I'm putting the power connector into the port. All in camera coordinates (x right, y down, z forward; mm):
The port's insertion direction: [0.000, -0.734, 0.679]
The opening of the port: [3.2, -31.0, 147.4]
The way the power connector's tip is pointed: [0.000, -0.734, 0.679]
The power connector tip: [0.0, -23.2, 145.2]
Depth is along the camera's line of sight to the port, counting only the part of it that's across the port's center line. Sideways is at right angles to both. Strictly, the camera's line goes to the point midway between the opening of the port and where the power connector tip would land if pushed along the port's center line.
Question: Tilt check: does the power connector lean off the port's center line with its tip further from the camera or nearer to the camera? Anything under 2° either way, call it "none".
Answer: none
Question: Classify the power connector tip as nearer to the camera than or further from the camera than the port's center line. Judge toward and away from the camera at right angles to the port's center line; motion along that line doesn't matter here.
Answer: further
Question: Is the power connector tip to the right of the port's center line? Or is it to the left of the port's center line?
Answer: left
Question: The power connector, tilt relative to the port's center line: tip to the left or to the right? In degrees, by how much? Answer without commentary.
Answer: 0°
